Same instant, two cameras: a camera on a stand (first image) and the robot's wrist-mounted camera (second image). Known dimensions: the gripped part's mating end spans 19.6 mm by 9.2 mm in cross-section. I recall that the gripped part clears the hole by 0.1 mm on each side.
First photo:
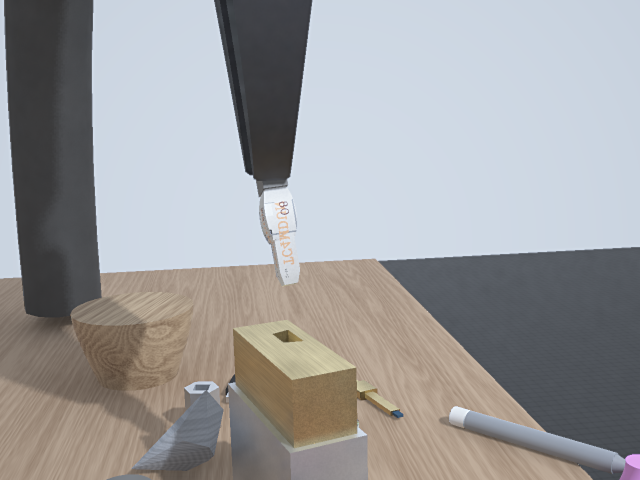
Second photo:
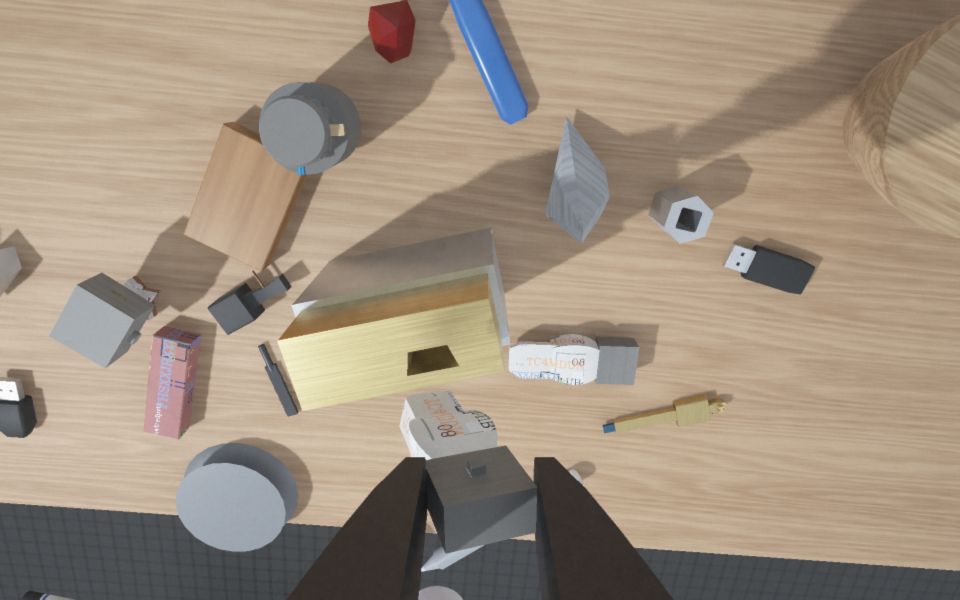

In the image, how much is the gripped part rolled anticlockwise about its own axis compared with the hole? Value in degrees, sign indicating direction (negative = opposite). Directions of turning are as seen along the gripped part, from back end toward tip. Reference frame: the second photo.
-12
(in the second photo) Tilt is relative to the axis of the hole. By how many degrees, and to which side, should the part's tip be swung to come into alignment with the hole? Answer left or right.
17 degrees, right
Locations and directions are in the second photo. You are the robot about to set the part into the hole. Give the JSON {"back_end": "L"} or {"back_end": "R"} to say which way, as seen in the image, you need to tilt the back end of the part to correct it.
{"back_end": "L"}
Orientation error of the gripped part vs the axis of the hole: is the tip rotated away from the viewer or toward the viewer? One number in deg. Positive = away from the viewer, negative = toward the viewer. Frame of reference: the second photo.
9
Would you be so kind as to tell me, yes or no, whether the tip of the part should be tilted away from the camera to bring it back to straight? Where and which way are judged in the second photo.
No
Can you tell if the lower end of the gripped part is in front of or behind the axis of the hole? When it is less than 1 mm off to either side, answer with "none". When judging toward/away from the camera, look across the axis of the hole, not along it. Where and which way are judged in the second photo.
behind
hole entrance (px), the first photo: (286, 336)
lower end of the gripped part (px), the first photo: (289, 284)
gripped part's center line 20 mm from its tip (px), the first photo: (282, 243)
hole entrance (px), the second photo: (430, 359)
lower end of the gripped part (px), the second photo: (425, 401)
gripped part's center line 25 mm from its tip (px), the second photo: (444, 435)
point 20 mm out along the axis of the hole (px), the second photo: (425, 386)
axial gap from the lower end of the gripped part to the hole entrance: 26 mm
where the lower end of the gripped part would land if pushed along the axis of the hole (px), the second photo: (431, 365)
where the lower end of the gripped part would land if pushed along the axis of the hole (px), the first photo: (291, 336)
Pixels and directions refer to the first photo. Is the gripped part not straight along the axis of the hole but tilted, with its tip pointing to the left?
no
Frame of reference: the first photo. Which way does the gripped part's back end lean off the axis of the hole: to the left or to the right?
left
